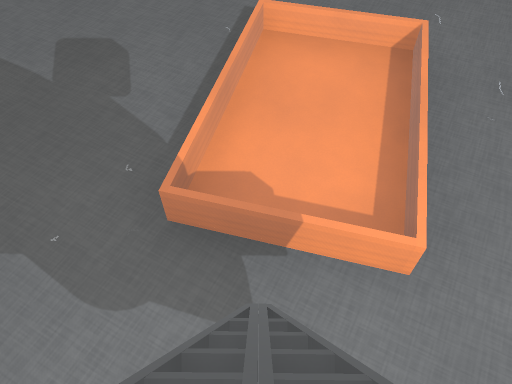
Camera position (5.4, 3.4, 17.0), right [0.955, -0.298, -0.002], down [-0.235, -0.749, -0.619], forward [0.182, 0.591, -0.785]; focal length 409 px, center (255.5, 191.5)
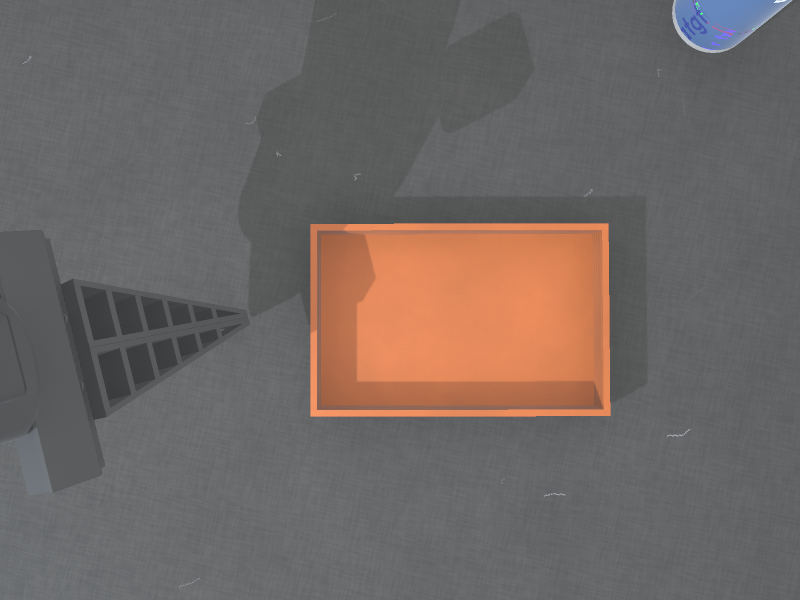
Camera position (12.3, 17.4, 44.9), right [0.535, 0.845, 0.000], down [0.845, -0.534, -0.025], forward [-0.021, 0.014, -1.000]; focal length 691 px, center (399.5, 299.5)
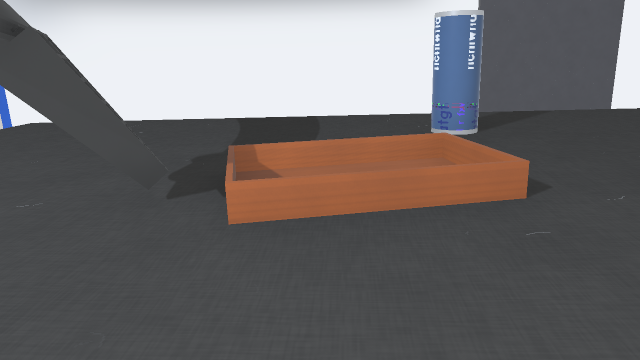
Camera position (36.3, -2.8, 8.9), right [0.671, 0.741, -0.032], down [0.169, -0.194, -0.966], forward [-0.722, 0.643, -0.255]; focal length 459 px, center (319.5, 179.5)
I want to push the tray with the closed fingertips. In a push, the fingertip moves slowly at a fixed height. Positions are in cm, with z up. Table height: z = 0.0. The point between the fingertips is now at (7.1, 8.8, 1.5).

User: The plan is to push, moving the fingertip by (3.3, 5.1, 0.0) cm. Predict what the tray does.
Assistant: It slides along with almost no turn.
